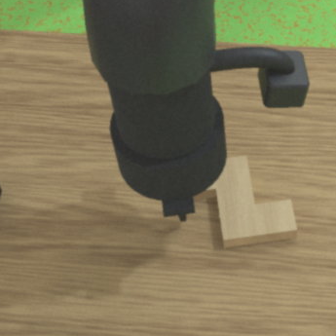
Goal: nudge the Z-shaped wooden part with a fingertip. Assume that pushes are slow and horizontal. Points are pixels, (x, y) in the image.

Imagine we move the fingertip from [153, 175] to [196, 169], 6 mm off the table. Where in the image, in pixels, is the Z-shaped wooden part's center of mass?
[235, 200]

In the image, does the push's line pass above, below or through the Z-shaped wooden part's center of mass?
Above it

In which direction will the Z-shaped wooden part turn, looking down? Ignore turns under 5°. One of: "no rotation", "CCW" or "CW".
CW
